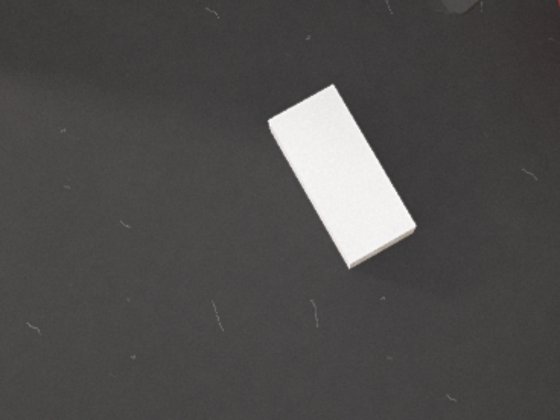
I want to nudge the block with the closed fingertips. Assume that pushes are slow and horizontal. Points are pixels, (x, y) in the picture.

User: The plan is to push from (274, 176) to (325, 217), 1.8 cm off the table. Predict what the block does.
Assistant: It slides, and turns counterclockwise by about 10° (seen from above).
